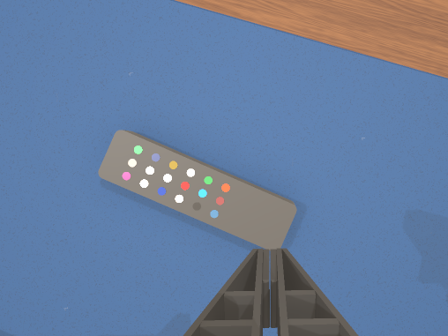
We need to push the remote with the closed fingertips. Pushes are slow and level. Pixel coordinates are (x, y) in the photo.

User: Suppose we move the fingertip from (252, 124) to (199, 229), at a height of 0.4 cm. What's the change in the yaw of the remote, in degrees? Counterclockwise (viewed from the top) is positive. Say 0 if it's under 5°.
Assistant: -43
